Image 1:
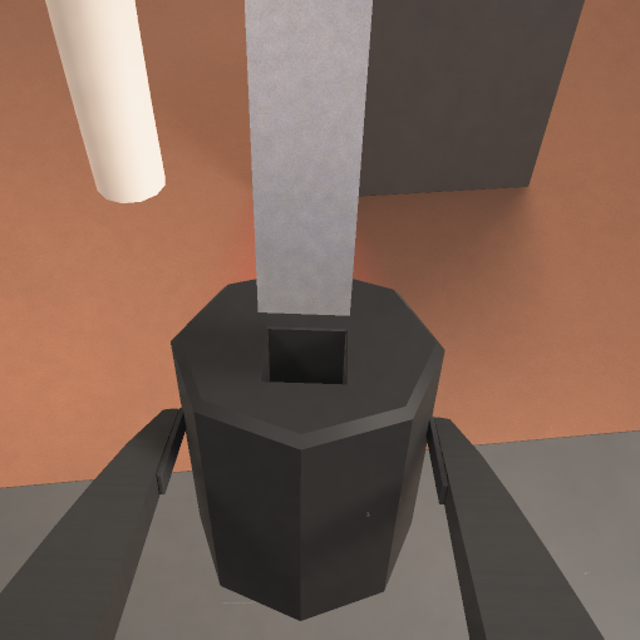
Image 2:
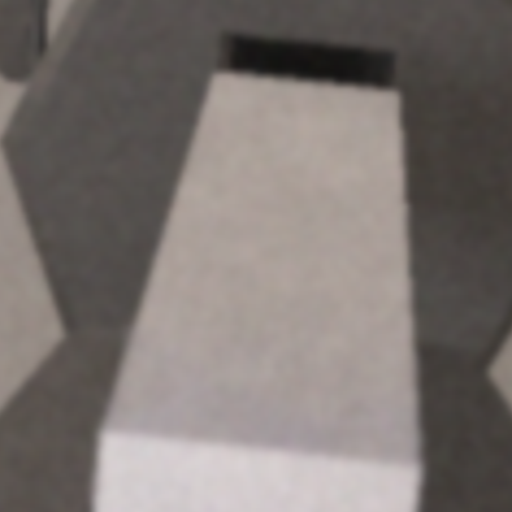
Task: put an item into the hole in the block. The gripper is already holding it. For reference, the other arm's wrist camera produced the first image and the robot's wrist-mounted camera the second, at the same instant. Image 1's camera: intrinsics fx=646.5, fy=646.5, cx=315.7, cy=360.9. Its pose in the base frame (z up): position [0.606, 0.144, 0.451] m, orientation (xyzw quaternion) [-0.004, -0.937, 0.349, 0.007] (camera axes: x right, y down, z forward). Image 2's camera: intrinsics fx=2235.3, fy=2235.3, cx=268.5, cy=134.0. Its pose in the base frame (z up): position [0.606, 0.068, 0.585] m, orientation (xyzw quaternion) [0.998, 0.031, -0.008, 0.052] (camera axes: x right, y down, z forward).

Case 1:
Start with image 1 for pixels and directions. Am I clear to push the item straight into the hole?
Yes. It's lined up and straight, so guide it straight in.

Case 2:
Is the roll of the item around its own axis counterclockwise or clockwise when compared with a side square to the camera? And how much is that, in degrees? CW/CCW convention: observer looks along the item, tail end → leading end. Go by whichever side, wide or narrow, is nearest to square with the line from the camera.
clockwise, 2°

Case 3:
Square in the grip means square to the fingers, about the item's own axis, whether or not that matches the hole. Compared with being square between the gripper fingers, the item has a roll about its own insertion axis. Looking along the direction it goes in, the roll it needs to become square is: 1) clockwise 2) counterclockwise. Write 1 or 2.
2
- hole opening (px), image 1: (305, 354)
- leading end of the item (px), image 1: (305, 287)
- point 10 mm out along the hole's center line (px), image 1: (305, 320)
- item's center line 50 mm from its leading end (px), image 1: (309, 38)
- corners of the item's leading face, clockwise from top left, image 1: (266, 262), (349, 265), (349, 315), (258, 312)
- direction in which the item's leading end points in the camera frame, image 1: [-0.02, 0.75, 0.66]
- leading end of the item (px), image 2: (296, 171)
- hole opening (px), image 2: (301, 127)
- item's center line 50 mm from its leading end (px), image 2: (277, 327)
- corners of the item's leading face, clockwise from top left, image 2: (214, 72), (397, 92), (377, 267), (197, 248)
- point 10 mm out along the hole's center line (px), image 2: (299, 149)
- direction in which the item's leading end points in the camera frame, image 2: [0.04, -0.24, 0.97]
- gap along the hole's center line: 19 mm
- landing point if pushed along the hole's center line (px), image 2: (300, 127)
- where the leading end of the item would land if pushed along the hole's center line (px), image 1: (305, 354)
